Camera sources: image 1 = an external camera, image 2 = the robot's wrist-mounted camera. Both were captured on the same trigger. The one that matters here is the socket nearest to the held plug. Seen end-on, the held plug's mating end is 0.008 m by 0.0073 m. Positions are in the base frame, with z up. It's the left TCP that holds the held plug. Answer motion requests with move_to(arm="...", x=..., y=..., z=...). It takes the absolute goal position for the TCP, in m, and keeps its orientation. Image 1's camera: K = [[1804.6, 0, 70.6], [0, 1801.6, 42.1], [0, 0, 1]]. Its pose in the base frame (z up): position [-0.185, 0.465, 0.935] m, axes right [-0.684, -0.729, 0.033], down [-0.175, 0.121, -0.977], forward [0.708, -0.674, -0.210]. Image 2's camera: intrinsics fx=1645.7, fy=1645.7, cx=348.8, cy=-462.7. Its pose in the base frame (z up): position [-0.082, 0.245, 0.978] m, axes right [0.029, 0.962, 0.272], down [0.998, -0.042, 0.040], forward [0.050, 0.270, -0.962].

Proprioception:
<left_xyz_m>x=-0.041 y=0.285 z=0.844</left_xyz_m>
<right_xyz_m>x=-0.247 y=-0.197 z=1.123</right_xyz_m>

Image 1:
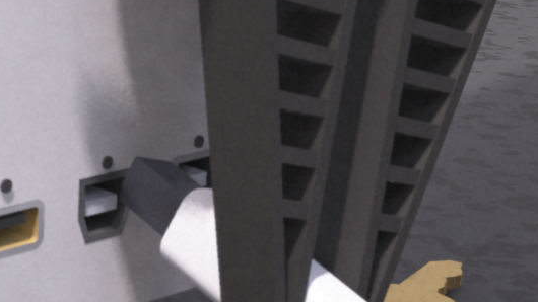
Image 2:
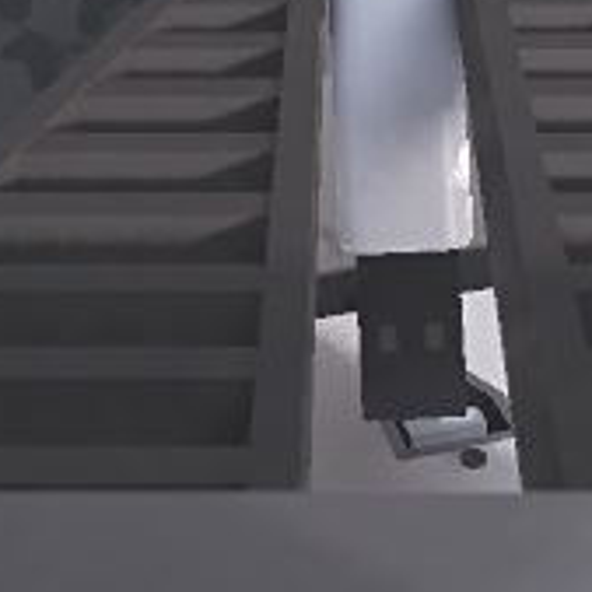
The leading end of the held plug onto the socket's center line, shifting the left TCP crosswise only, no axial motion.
move_to(arm="left", x=-0.041, y=0.289, z=0.840)
